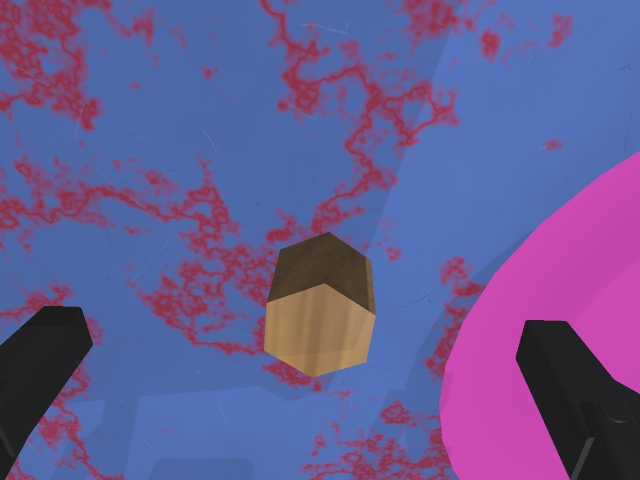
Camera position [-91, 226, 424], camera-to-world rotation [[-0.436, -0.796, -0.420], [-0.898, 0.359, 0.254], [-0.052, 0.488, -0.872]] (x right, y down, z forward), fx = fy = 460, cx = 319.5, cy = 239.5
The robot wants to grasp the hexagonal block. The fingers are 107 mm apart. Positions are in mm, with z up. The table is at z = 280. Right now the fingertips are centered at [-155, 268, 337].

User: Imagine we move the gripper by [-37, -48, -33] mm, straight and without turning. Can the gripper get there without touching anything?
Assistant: No

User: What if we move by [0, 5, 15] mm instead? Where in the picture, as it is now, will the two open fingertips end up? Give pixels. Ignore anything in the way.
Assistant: [39, 376] and [521, 393]

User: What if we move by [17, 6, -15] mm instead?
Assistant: [56, 251] and [460, 260]

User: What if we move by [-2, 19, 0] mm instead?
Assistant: [36, 356] and [445, 370]

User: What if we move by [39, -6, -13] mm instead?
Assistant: [27, 165] and [482, 172]
